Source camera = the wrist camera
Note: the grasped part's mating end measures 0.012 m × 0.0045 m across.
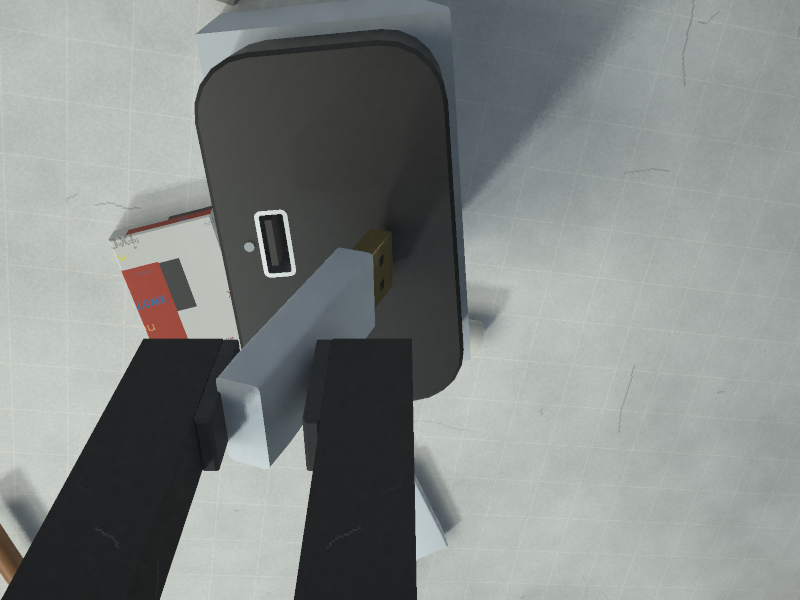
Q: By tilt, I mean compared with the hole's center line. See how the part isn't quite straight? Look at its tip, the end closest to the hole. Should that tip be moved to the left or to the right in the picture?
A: Left

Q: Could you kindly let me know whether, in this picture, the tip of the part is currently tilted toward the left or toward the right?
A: The tip is tilted toward the right.

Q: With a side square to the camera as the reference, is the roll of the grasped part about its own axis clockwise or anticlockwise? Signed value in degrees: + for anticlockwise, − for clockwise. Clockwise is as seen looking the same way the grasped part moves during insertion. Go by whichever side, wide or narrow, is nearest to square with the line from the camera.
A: 35

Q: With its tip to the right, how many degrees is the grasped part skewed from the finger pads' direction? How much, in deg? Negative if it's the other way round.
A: 21

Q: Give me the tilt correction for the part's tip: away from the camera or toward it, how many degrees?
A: Away from the camera, 13°

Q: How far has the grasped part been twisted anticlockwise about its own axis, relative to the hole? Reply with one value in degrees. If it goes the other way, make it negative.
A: -6

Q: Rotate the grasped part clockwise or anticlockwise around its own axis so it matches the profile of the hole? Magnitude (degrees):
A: 6 deg anticlockwise
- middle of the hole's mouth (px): [275, 244]
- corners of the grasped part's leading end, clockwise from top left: [370, 227], [392, 231], [393, 285], [372, 281]
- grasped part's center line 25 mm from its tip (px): [326, 324]
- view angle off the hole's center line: 23 deg
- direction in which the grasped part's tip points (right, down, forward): [0.35, -0.50, 0.79]
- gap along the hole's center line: 3.5 mm
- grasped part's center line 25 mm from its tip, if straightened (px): [377, 313]
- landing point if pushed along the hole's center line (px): [382, 250]
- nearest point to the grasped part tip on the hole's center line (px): [272, 250]
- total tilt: 21 deg
